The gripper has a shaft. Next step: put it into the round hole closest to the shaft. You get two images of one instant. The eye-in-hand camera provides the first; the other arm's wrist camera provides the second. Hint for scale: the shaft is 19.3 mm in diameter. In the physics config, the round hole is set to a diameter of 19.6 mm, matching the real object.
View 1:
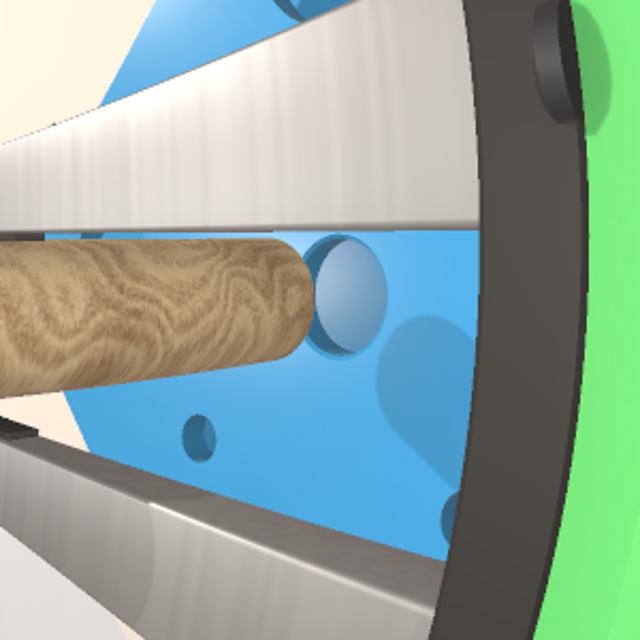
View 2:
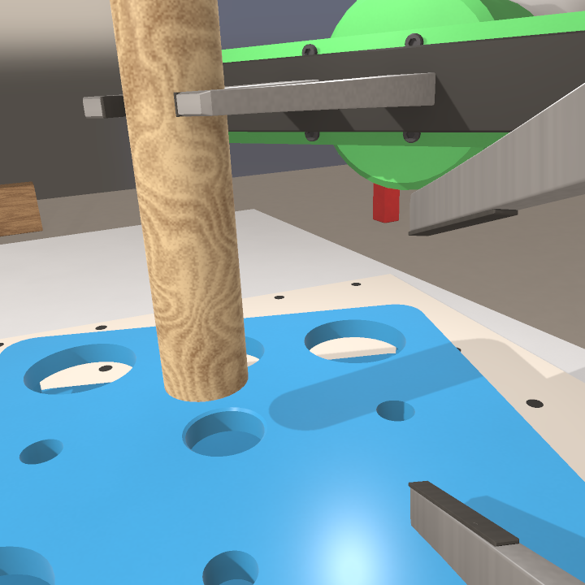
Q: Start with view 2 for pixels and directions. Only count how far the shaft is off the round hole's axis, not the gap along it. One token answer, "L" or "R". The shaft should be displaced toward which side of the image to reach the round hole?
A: R
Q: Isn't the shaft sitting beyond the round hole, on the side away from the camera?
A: No
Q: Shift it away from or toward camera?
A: Away
